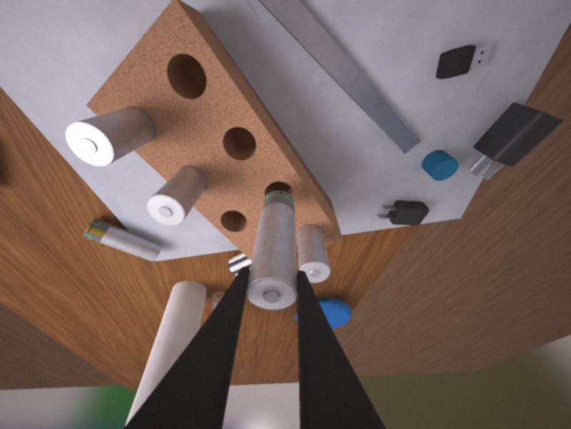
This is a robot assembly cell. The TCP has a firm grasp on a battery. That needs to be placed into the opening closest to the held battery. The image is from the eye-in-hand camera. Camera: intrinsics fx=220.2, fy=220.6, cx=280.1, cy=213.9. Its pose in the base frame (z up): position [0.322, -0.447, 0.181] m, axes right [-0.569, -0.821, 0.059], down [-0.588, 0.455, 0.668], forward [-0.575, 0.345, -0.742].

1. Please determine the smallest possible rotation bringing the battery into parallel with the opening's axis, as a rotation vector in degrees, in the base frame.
[0, 0, 0]

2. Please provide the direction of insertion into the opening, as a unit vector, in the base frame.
[-0.16, 0.00, -0.99]

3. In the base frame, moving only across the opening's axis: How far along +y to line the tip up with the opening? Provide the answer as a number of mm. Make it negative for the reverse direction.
1.5

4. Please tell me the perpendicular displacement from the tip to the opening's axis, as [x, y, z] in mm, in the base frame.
[-1.5, 1.5, 0.3]

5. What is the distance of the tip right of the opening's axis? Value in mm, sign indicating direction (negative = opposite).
0.2

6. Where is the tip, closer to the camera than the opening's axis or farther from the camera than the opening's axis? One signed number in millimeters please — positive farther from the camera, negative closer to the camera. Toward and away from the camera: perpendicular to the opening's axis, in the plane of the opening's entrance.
-2.2

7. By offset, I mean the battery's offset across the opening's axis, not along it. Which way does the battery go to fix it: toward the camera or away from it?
Away from the camera, 2.2 mm.
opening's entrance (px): [279, 194]
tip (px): [278, 204]
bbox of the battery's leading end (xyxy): [263, 190, 294, 216]
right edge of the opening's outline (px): [293, 195]
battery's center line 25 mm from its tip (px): [276, 227]
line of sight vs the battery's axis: 32°
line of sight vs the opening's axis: 29°
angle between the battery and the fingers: 0°
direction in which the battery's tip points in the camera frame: [0.03, -0.56, 0.82]
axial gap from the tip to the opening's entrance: 16.4 mm
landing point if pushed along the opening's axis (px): [279, 192]
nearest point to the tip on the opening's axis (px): [278, 206]
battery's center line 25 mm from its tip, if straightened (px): [276, 227]
